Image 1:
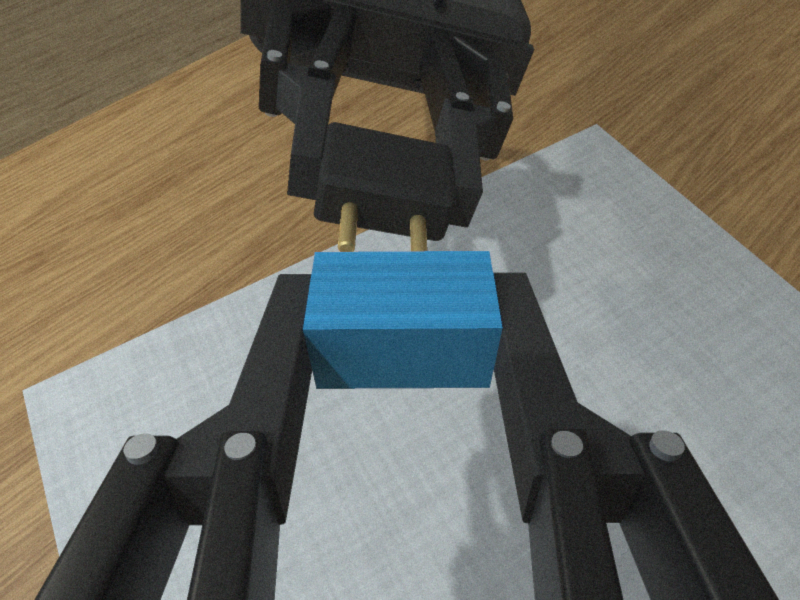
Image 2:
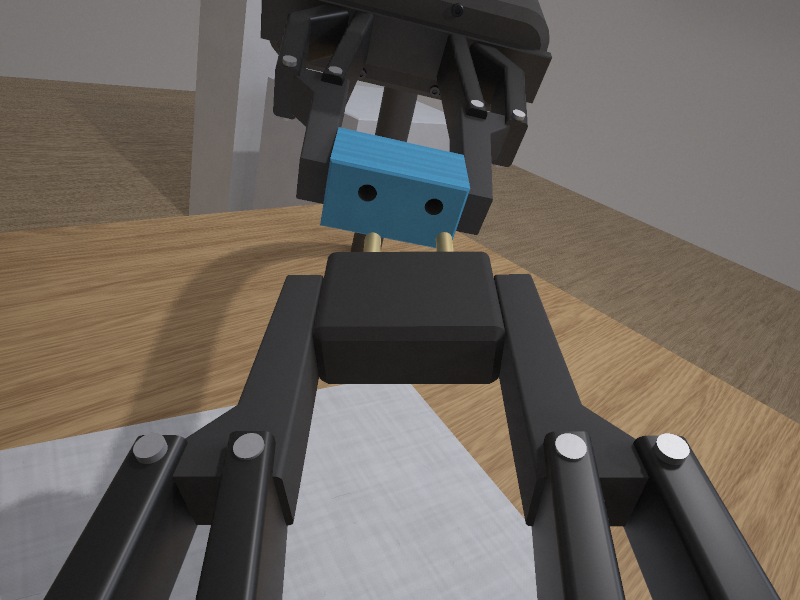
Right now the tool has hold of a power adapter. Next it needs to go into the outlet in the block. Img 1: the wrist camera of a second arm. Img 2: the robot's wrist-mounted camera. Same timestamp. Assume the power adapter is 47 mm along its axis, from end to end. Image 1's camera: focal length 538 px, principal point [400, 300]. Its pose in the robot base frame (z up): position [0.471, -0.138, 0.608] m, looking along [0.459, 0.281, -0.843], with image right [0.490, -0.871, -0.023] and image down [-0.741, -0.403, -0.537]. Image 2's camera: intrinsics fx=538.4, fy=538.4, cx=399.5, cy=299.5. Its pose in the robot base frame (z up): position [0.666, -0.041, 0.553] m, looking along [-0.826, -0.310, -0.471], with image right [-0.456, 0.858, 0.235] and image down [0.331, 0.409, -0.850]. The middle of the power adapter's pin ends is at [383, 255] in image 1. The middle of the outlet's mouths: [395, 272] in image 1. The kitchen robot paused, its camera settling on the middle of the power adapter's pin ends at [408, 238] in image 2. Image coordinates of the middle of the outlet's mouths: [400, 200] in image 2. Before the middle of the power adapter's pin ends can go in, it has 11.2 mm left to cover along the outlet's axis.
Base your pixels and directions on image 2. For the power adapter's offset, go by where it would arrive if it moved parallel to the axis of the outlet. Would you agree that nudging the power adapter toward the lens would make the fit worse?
No

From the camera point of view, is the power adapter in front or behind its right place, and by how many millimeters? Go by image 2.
Behind, 5.4 mm

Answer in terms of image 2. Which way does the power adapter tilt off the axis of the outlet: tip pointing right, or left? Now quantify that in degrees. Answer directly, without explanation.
0°

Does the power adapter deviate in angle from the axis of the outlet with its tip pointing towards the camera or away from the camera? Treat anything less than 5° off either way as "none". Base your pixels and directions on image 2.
none

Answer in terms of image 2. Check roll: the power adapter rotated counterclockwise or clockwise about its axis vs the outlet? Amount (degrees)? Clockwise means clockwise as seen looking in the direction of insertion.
counterclockwise, 13°

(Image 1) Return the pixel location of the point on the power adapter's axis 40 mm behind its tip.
[385, 165]

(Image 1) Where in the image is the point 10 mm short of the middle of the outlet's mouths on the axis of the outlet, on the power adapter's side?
[395, 244]

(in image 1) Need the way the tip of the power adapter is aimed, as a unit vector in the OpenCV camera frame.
[0.00, 0.74, -0.67]

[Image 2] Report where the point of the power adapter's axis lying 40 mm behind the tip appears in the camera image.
[408, 340]

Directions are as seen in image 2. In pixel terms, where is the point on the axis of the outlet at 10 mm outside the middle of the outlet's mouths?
[400, 218]

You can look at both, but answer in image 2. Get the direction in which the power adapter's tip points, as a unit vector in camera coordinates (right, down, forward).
[0.01, -0.63, 0.78]

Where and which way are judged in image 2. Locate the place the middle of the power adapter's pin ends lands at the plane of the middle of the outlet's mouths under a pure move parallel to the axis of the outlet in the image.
[408, 217]

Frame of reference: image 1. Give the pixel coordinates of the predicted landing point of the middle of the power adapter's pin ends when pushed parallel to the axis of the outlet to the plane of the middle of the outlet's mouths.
[382, 287]

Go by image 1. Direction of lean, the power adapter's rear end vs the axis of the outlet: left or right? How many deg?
0°

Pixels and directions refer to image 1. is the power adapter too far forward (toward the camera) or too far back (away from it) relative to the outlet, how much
too far back, 4.9 mm
